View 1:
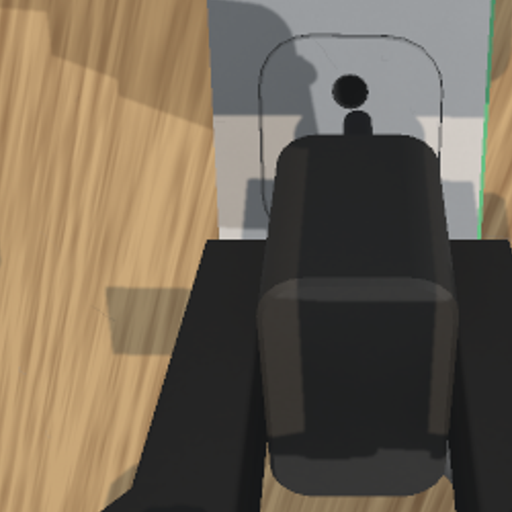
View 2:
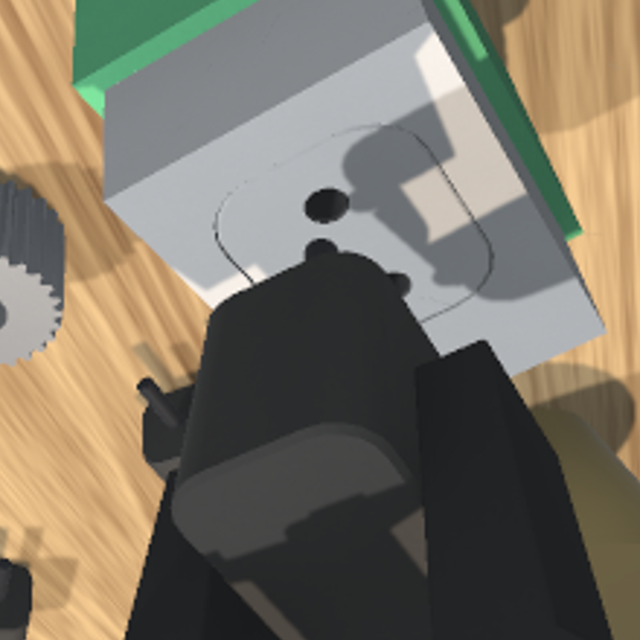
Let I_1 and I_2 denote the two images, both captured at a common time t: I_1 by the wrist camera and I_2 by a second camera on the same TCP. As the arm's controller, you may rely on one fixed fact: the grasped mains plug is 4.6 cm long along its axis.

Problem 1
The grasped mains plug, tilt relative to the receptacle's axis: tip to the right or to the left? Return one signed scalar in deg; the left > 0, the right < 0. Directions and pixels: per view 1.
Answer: +5
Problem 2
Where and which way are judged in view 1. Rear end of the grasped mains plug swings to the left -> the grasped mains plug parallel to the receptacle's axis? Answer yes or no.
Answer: yes
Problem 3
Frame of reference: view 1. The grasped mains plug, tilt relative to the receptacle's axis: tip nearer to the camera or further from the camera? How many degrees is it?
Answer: 13° nearer
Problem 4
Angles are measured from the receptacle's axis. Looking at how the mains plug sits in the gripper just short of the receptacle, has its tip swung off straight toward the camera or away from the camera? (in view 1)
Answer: Its tip has swung 13° toward the camera.
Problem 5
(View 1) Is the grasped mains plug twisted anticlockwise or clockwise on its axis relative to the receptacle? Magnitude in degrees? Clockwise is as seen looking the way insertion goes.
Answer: 0°
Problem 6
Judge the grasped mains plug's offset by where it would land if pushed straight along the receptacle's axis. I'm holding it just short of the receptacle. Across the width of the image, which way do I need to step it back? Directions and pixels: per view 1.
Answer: To the left.
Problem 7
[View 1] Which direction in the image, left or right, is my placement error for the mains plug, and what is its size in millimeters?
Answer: Right, 2.0 mm
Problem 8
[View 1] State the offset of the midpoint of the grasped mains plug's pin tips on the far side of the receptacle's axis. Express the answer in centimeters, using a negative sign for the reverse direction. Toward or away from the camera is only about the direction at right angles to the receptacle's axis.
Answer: +0.02
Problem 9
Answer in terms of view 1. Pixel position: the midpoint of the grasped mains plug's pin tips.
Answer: (357, 170)
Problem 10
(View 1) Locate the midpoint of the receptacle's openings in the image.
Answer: (349, 144)
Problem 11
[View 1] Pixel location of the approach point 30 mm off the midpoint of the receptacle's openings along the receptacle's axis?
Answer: (335, 220)
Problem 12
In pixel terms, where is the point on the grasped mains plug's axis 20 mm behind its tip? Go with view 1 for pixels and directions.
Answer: (357, 253)
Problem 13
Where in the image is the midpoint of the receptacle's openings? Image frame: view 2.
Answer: (360, 248)
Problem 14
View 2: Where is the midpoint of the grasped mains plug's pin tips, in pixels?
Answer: (358, 304)
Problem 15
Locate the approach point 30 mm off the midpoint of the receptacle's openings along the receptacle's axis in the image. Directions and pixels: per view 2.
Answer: (402, 421)
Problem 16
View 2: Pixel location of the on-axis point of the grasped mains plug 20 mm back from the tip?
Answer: (357, 405)
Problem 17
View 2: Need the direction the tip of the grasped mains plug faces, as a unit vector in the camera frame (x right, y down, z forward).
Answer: [0.00, -0.56, 0.83]
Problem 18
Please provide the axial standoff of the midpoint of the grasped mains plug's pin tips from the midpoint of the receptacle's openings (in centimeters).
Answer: 0.99
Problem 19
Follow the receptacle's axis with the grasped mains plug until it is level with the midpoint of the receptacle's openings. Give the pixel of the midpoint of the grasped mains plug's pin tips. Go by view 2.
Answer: (346, 252)
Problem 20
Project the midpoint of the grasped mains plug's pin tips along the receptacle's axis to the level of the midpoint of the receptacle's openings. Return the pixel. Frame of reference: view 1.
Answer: (361, 148)
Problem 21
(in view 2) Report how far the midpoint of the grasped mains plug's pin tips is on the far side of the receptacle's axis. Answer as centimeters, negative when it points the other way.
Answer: +0.01
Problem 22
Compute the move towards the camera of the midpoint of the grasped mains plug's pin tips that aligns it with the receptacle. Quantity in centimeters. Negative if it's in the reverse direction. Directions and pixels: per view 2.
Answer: +0.01
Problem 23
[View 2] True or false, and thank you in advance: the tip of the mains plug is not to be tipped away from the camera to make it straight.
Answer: True
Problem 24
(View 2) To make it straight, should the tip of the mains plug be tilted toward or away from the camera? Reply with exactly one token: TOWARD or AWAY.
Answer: TOWARD
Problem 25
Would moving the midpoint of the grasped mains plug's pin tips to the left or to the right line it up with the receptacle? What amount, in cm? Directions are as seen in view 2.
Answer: 0.20 cm right
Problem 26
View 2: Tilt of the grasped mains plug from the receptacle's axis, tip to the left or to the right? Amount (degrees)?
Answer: 8° right
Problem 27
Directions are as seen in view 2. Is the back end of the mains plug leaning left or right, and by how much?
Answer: Left, 8°
